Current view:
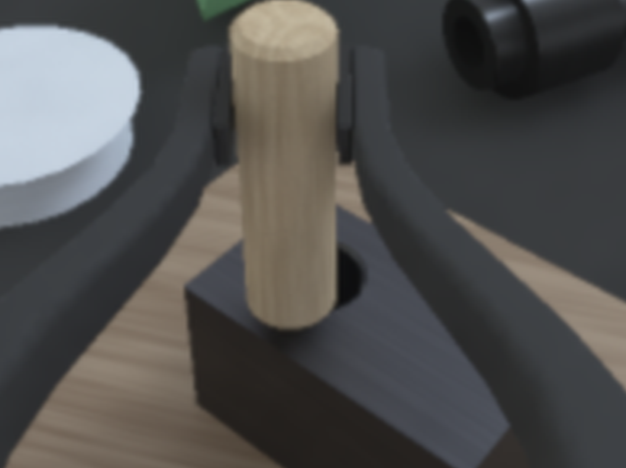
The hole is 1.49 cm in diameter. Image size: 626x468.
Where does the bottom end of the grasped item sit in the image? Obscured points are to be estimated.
(291, 299)
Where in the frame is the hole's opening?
(317, 274)
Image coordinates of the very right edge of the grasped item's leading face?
(327, 298)
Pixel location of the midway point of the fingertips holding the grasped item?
(287, 61)
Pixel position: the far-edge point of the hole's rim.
(316, 241)
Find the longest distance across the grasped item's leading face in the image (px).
73
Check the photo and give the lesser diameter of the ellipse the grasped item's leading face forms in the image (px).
55
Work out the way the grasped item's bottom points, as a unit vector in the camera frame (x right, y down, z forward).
[0.00, 0.83, 0.56]
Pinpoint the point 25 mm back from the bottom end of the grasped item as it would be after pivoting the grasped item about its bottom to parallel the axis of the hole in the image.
(287, 176)
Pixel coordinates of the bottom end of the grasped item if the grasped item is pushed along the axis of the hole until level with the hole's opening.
(291, 310)
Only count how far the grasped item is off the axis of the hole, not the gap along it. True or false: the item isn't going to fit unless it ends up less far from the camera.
False
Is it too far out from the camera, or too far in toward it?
Too far in toward the camera, 7.5 mm.
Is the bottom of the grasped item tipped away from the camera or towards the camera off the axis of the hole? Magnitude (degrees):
0.0°
